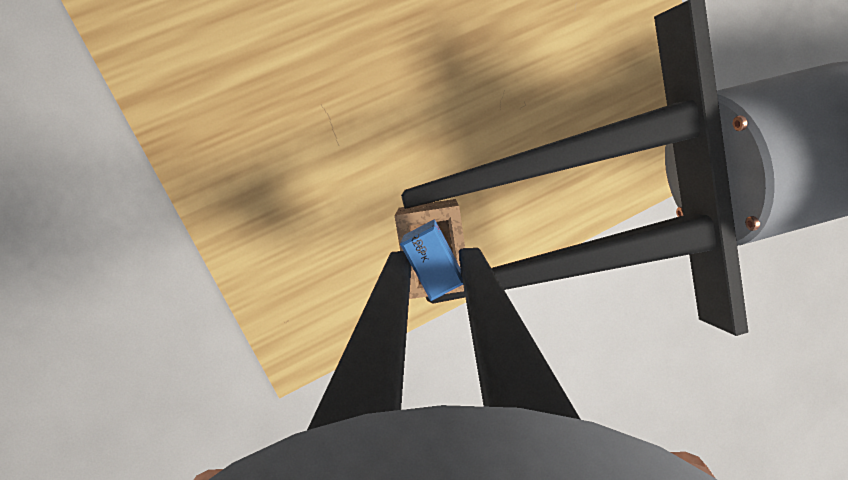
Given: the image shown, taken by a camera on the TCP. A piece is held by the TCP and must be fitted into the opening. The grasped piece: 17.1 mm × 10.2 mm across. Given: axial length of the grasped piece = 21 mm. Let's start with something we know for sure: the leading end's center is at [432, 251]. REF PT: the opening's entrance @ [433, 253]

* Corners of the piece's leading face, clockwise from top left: [407, 235], [433, 222], [457, 268], [432, 281]
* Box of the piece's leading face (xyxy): [407, 222, 457, 281]
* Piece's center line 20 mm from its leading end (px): [432, 263]
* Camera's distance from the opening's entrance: 16.7 cm
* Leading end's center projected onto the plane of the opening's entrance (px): [432, 246]
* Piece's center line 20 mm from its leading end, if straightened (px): [433, 266]
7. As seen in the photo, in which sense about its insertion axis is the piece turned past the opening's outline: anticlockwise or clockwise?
anticlockwise
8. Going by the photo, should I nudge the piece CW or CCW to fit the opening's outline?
Nudge it 19° CW.
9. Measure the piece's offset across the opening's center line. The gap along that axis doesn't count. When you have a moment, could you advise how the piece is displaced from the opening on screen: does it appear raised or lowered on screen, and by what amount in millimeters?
Raised, 2 mm
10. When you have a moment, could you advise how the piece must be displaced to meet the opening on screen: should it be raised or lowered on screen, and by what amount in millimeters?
Lowered, 2 mm
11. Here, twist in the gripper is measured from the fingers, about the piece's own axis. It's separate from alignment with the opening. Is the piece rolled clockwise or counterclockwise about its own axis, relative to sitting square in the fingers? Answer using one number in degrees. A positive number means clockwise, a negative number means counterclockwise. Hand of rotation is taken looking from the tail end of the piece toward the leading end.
-25
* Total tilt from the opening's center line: 2°
